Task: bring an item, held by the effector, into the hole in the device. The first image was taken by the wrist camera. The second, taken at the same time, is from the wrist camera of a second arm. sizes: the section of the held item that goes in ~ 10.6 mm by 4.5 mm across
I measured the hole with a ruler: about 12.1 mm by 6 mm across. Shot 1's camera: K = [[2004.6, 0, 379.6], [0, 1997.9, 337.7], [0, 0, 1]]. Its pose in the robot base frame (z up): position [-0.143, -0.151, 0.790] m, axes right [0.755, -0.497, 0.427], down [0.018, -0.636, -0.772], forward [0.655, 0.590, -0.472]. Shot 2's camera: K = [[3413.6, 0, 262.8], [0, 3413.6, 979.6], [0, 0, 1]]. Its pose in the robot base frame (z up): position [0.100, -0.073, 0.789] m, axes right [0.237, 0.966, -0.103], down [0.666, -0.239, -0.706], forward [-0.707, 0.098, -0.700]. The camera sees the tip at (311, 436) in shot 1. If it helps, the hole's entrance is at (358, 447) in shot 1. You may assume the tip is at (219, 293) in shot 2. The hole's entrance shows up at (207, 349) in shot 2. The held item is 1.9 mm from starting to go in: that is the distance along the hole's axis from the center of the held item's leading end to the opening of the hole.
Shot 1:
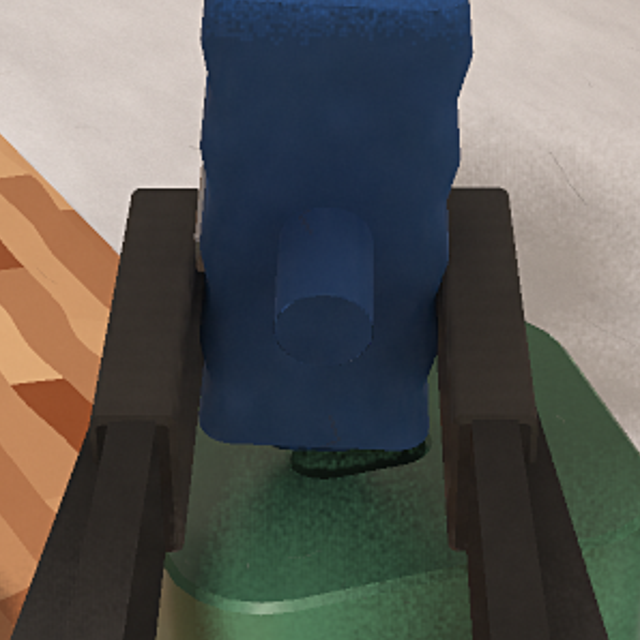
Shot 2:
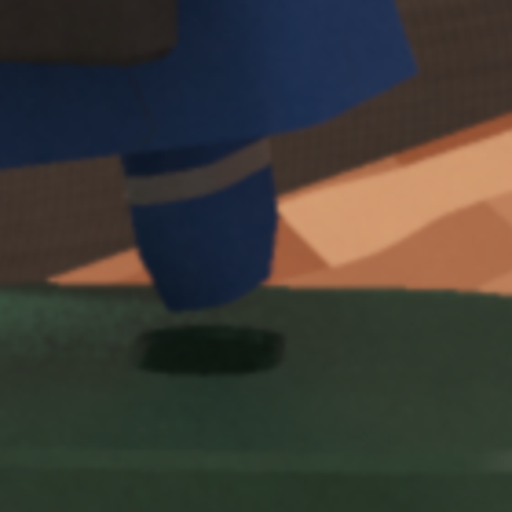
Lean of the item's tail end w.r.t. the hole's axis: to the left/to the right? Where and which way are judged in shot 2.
Left
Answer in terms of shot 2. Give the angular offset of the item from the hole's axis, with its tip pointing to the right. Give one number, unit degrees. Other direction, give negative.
10
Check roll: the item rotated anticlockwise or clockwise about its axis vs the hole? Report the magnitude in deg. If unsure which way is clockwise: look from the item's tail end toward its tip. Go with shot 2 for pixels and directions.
Clockwise, 17°
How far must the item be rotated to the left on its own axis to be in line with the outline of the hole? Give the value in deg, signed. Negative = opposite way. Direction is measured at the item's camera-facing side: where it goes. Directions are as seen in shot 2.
-17
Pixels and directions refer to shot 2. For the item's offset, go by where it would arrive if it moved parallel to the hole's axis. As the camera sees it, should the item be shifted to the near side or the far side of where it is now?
the near side
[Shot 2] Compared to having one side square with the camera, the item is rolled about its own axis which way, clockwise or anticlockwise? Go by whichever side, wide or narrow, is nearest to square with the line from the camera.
Clockwise
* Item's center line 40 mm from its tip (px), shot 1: (334, 53)
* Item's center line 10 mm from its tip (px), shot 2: (183, 76)
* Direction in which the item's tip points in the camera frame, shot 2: [0.16, 0.92, 0.35]
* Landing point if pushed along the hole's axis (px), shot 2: (219, 334)
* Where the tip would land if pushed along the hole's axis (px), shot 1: (312, 454)
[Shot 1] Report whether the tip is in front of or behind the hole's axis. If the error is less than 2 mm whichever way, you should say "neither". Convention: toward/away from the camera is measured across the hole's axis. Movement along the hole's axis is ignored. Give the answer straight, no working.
neither
